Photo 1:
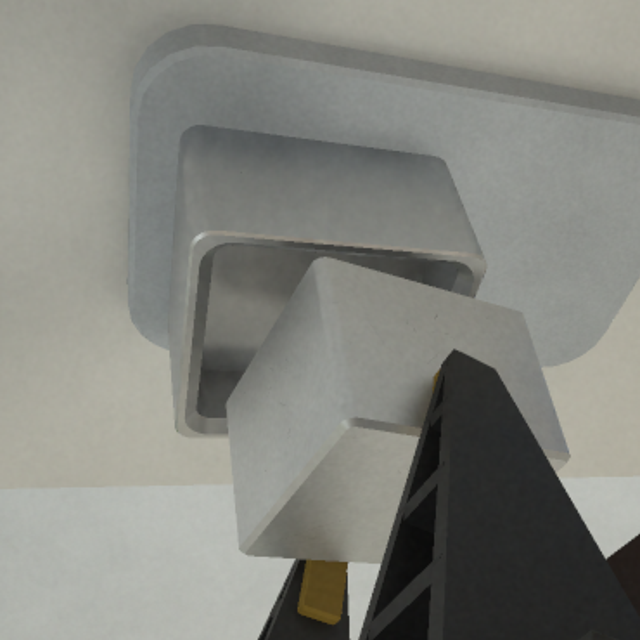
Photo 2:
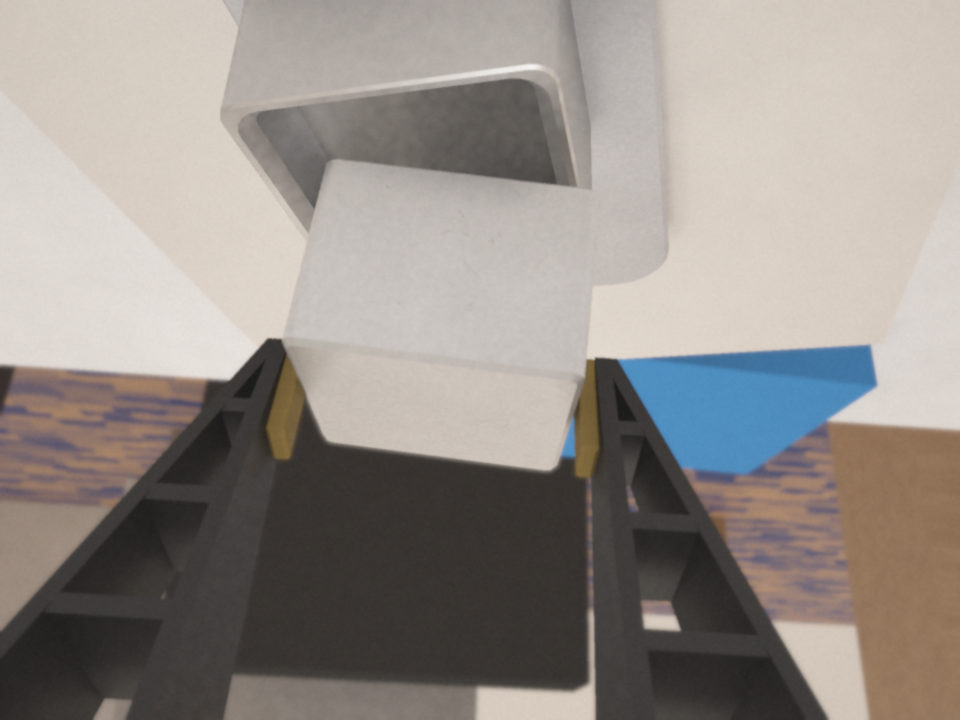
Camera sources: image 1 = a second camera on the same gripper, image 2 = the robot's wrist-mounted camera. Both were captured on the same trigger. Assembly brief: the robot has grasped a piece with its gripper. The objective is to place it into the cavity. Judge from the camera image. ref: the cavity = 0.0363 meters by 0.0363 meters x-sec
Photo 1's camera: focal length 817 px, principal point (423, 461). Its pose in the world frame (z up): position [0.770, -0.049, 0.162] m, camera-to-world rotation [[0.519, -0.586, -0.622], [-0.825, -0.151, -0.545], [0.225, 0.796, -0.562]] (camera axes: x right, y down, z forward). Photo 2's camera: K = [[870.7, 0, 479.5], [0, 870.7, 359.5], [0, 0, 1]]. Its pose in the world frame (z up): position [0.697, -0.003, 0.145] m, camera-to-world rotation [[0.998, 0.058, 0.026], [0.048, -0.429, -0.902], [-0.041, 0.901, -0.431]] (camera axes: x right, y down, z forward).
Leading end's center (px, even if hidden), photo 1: (371, 358)
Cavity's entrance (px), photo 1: (323, 354)
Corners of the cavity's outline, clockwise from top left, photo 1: (216, 253), (465, 273), (401, 428), (196, 427)
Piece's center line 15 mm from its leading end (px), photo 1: (388, 440)
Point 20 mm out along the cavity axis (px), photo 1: (345, 454)
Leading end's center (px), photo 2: (463, 244)
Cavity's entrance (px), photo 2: (424, 195)
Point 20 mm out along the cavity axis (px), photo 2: (414, 321)
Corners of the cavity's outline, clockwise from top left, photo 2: (247, 124), (531, 88), (570, 254), (348, 273)
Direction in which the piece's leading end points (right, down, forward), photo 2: [0.13, -0.90, 0.41]
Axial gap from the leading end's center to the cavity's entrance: 4.8 mm
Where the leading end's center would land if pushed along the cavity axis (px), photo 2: (465, 216)
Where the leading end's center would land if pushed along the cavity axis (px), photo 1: (365, 335)

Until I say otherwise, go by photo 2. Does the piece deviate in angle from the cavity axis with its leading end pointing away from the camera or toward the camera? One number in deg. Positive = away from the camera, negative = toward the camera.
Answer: -1

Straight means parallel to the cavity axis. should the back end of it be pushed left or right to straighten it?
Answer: right

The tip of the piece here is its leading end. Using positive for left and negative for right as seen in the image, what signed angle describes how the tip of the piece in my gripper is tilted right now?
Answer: -5°

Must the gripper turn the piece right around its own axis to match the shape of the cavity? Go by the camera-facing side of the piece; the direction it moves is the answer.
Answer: No

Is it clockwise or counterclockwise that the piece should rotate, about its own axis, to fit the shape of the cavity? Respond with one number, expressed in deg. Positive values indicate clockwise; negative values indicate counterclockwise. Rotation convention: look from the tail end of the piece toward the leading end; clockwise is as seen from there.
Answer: -14

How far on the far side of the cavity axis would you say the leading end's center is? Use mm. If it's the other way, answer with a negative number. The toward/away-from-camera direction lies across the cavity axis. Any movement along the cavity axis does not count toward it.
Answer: +4.4
